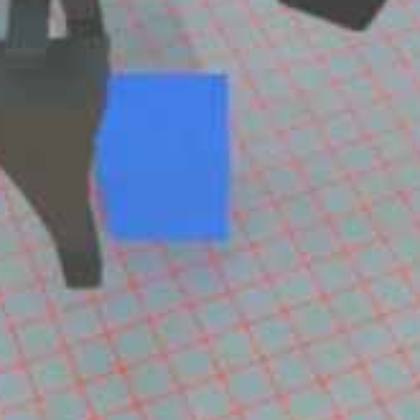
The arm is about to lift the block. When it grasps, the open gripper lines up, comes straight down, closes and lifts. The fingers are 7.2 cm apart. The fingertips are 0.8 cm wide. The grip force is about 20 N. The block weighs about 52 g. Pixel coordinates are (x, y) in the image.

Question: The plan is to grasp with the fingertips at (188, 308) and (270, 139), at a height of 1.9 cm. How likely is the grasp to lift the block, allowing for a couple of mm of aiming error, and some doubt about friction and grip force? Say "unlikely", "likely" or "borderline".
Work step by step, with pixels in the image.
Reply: Way in: clear.
The fingers overlap it by 2.3 cm from their tips.
They only catch its edge, so the first finger pushes it aside.
Answer: unlikely
